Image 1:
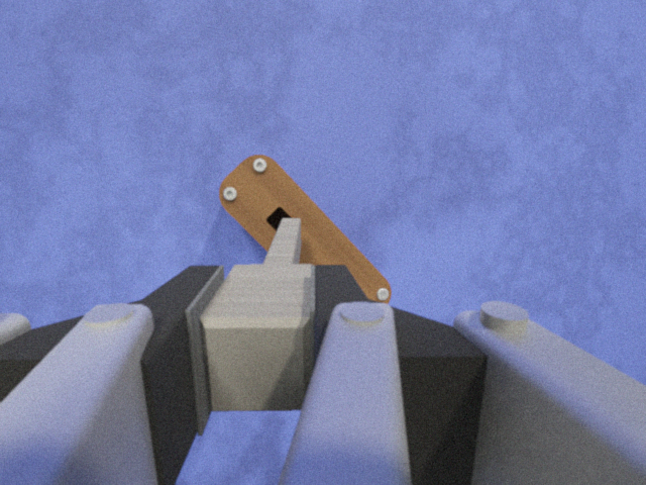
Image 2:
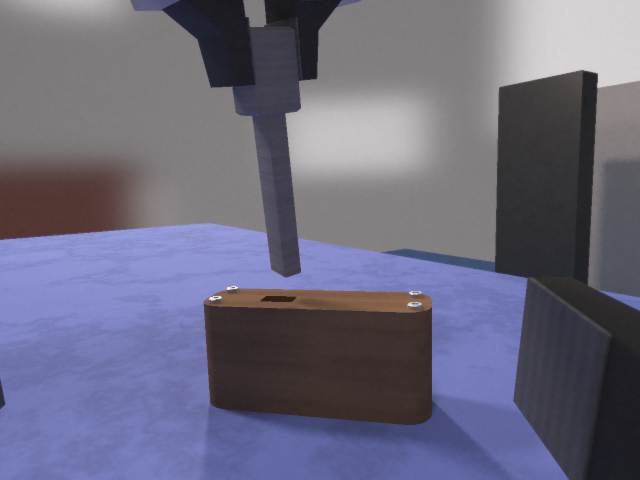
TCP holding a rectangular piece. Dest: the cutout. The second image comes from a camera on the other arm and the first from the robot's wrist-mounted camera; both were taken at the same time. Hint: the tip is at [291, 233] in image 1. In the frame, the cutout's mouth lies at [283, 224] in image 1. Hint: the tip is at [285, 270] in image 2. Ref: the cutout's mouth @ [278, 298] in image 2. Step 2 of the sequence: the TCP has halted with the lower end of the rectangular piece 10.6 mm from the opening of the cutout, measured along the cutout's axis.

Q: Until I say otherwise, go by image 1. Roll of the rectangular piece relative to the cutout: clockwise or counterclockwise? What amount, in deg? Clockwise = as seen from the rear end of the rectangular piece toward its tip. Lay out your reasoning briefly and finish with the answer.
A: Across its tip, its midline runs from [282, 233] to [300, 233]
Matched to the cutout, that would run from [284, 239] to [298, 227]
So it's rolled about 43° clockwise
Answer: 43° clockwise
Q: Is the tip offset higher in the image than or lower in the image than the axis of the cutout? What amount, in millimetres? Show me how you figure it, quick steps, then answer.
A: Tip at [291, 233], cutout at [283, 224]
Gap along the axis ≈ 10.6 mm
Pushed straight in, it lands at [288, 230]
Its miss has a component of 6.8 px down in the image
Scale that way ≈ 2.6 px/mm
Offset = 6.8 / 2.6 = 2.6 mm
Answer: 2.6 mm lower
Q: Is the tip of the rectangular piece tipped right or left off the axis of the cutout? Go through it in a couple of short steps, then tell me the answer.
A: Tip at [291, 233]
50 mm back along its center line: [277, 288]
If it were straight, that would be at [314, 253]
The difference has a component of 36.5 px left
At about 4.54 px/mm, that's 36.5 / 4.54 = 8.0 mm
Its rear end leans asin(8.0 / 50) = 9° that way, so its tip points right
Answer: Right
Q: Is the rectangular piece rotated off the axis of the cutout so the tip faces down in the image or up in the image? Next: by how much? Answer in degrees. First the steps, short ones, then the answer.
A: Tip at [291, 233]
50 mm back along its center line: [277, 288]
If it were straight, that would be at [314, 253]
The difference has a component of 34.7 px down in the image
At about 4.5 px/mm, that's 34.7 / 4.5 = 7.7 mm
Its rear end leans asin(7.7 / 50) = 9° that way, so its tip points up in the image
Answer: 9° up
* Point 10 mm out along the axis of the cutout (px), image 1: [285, 225]
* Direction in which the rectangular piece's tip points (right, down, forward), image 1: [-0.01, -0.25, 0.97]
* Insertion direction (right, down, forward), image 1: [-0.17, -0.09, 0.98]
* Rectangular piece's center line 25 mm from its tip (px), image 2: [278, 203]
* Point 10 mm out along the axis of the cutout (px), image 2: [277, 272]
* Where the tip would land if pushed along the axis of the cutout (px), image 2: [287, 299]
